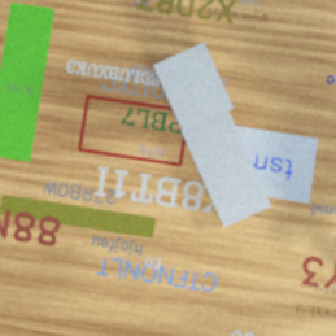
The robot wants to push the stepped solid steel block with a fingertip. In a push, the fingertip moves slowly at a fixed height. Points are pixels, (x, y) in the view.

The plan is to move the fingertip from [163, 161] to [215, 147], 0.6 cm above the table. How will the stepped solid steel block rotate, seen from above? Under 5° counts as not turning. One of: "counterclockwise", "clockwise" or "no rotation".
counterclockwise
